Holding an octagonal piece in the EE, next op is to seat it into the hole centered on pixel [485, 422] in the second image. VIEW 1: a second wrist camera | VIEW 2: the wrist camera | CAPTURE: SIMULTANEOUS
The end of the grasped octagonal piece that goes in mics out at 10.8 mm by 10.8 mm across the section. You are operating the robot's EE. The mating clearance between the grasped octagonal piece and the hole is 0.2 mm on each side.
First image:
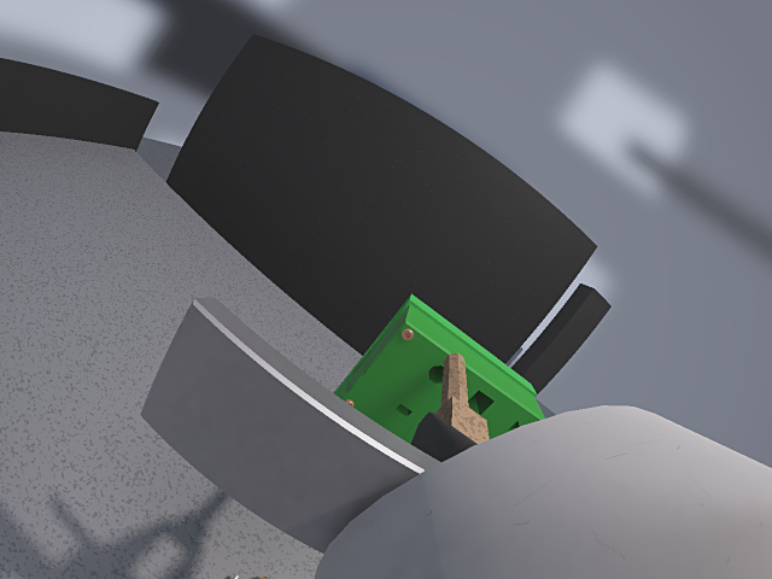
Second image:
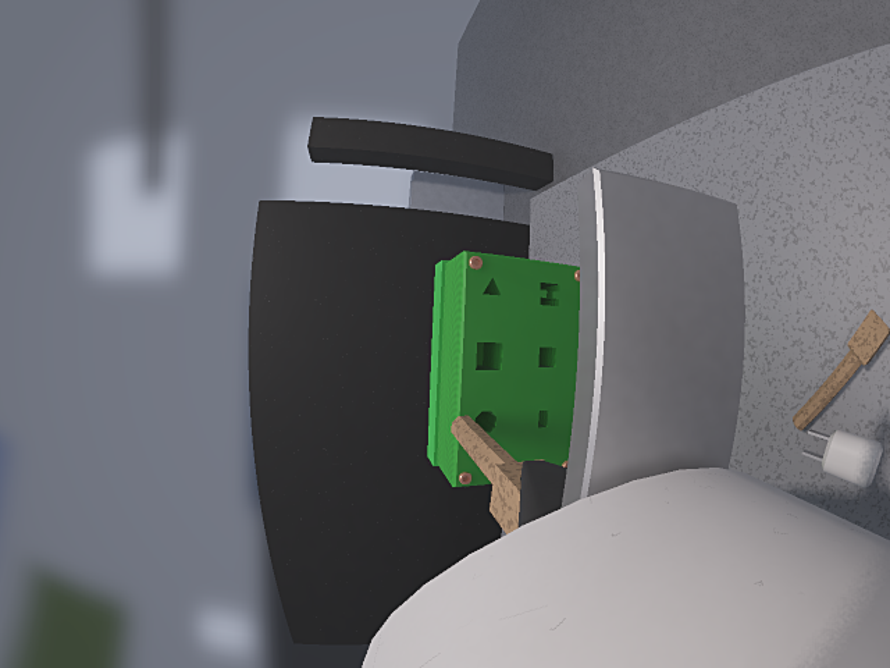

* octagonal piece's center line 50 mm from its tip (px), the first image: [454, 411]
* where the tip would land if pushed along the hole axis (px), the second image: [458, 423]
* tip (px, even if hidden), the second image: [462, 426]
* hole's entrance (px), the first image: [437, 374]
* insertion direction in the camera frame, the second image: [-0.25, -0.01, 0.97]
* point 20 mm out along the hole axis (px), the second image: [502, 433]
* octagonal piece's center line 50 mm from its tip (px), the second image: [506, 474]
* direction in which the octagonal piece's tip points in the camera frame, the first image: [0.20, -0.16, 0.97]
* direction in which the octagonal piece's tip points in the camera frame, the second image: [-0.25, -0.08, 0.97]
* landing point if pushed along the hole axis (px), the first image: [453, 357]
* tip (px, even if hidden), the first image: [454, 362]
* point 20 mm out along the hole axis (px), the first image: [438, 392]
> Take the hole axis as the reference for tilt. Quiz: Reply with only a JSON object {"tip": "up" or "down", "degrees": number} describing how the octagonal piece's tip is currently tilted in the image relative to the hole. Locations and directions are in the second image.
{"tip": "up", "degrees": 4}
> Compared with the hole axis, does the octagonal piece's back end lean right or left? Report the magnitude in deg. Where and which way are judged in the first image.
left, 3 degrees
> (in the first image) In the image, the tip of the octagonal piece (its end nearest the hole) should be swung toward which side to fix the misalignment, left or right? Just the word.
left
